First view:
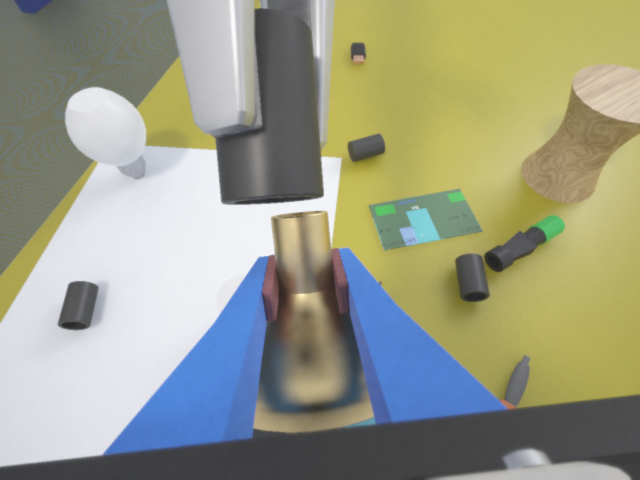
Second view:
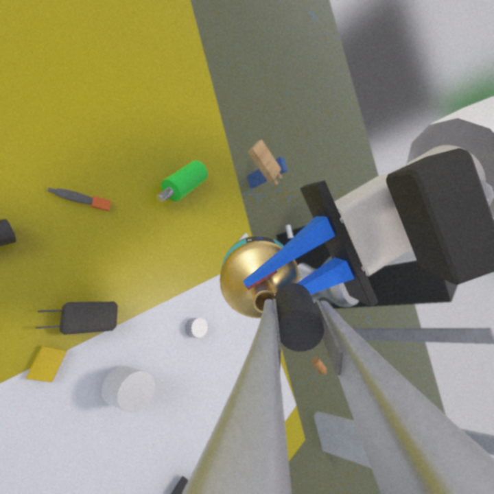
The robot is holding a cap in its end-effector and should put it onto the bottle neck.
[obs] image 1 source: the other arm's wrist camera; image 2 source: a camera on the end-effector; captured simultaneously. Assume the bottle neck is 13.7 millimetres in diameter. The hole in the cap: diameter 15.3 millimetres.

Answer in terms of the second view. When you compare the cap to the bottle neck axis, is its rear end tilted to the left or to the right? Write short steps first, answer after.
Leading end at [292, 300]
30 mm back along its center line: [300, 330]
If it were straight, that would be at [306, 328]
The difference has a component of 6.7 px to the left
At about 2.32 px/mm, that's 6.7 / 2.32 = 2.9 mm
Its rear end leans asin(2.9 / 30) = 6° that way, so its leading end points to the right
Final answer: Left

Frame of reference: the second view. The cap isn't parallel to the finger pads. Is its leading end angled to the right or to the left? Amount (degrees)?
0°

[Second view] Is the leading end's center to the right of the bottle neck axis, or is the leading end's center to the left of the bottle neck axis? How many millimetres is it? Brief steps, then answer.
Leading end at [292, 300], bottle neck at [265, 302]
Gap along the axis ≈ 4.0 mm
Pushed straight on, it lands at [291, 297]
Its miss has a component of 26.1 px to the right
Scale that way ≈ 1.8 px/mm
Offset = 26.1 / 1.8 = 14.5 mm
Final answer: Right, 14.5 mm
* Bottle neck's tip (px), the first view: [299, 213]
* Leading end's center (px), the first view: [273, 200]
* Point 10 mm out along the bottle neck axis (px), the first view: [294, 171]
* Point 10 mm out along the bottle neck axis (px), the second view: [267, 310]
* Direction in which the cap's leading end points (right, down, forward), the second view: [0.04, -0.25, 0.97]
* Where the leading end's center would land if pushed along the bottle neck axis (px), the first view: [275, 221]

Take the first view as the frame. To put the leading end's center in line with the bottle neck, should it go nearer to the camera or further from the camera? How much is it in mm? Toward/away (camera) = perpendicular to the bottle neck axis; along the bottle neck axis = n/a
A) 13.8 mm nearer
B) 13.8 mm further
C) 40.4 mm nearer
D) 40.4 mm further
B

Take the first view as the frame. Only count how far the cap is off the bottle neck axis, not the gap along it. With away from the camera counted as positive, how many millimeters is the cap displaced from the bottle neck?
-13.8 mm

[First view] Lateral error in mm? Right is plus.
-5.1 mm
